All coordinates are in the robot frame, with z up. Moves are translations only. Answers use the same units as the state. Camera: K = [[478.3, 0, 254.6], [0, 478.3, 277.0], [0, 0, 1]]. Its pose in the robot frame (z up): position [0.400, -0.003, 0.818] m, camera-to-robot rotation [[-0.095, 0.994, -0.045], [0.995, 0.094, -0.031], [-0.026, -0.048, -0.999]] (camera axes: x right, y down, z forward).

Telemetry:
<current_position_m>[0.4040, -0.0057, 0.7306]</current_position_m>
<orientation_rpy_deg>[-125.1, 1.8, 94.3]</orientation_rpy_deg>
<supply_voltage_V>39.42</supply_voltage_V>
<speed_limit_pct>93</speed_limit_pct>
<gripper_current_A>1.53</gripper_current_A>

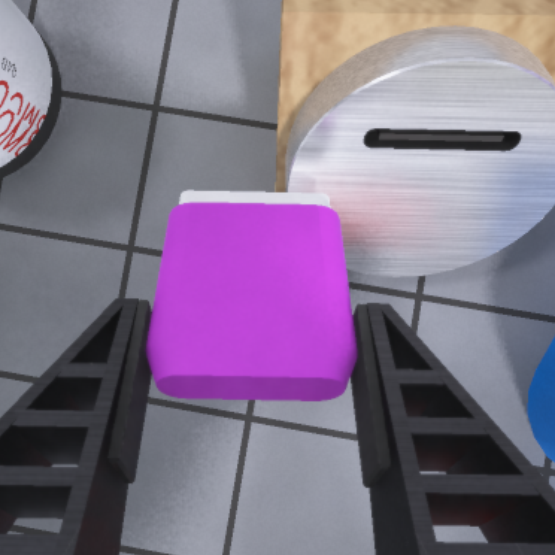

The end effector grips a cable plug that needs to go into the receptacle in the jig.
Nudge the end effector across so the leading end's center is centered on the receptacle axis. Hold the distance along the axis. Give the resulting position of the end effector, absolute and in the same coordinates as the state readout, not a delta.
[0.3956, 0.0332, 0.7388]
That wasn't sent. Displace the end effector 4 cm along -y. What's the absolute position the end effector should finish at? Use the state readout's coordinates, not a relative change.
[0.4040, -0.0457, 0.7306]
